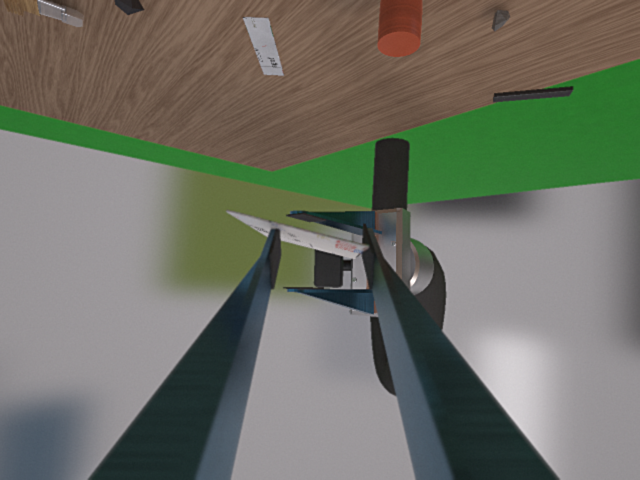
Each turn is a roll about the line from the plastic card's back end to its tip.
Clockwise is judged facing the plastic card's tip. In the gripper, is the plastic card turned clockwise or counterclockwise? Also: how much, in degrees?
counterclockwise, 14.5 deg
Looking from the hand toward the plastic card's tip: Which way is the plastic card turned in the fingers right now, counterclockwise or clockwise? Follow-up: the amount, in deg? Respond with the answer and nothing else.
clockwise, 14.5 deg
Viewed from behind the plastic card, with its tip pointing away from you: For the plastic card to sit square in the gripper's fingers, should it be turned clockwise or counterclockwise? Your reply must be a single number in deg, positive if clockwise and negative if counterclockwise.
-14.5
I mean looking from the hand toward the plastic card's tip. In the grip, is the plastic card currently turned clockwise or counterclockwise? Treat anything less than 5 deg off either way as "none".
clockwise
